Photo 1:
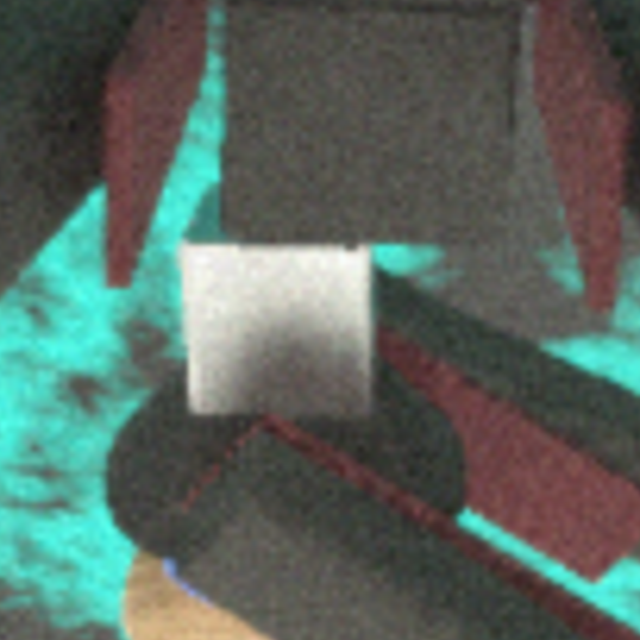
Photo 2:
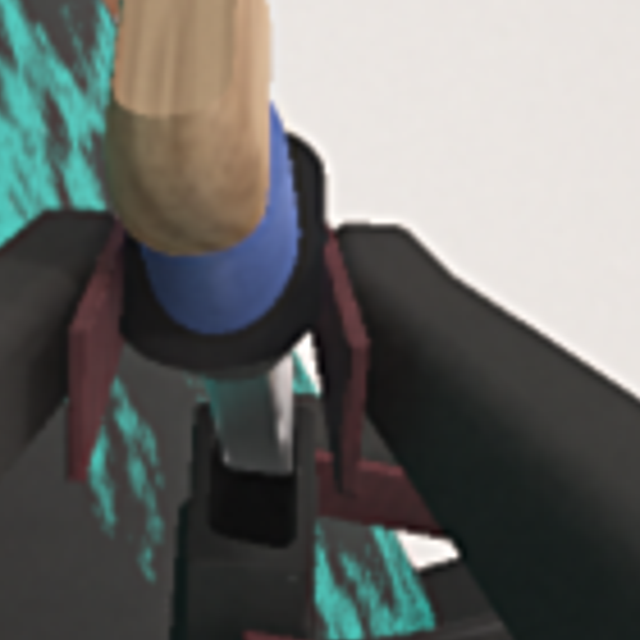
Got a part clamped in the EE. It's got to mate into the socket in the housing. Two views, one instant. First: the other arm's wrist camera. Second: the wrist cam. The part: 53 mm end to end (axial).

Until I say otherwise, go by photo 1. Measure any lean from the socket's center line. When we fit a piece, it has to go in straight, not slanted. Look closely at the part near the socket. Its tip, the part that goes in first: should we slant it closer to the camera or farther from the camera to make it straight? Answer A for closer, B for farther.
B
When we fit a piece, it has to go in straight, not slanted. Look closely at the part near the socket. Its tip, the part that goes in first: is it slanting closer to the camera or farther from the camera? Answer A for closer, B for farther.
A
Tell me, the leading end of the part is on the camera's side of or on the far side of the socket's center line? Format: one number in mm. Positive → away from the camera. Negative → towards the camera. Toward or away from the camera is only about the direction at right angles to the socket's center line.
0
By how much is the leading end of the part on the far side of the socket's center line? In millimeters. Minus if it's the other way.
0
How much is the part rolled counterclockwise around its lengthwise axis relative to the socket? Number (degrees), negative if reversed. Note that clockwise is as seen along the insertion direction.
0
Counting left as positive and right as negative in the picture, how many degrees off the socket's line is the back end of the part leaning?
-2°
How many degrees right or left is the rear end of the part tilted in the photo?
2° right.
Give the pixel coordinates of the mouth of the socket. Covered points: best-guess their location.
(365, 196)
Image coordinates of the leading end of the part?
(278, 214)
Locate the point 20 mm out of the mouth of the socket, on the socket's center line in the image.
(356, 416)
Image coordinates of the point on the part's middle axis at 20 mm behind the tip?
(284, 401)
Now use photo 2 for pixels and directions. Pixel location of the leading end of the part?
(259, 421)
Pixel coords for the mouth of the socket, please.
(253, 480)
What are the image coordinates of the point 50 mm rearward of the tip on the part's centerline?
(183, 49)
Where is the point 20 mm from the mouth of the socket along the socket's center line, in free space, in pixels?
(264, 356)
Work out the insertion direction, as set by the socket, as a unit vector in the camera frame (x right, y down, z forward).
[-0.04, 0.67, 0.74]
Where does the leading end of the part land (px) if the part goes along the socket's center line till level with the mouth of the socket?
(259, 431)
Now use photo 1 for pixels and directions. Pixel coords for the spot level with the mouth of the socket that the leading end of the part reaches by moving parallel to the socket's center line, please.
(279, 195)
